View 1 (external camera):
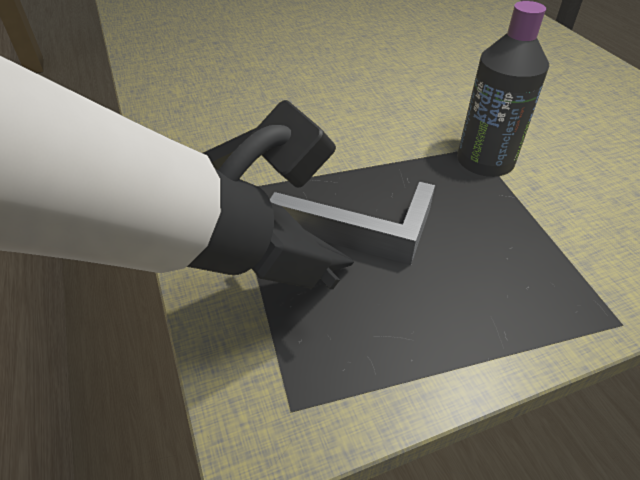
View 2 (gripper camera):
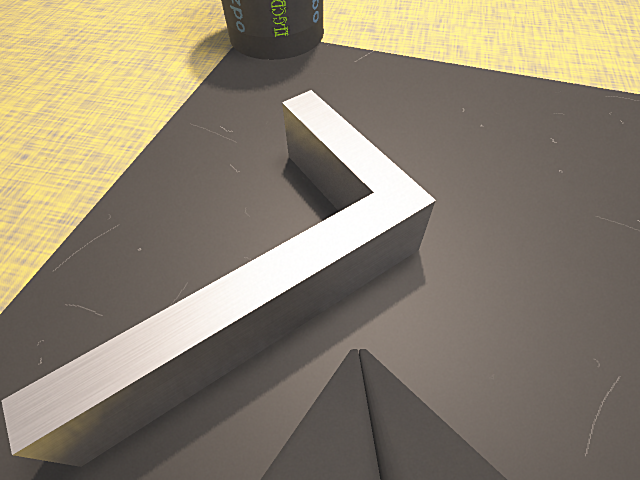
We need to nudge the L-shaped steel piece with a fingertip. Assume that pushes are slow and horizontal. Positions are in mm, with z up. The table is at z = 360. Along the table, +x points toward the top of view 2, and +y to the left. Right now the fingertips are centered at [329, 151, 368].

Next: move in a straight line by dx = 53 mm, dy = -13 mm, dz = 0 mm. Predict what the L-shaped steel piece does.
It slides, and turns counterclockwise by about 10° (seen from above).
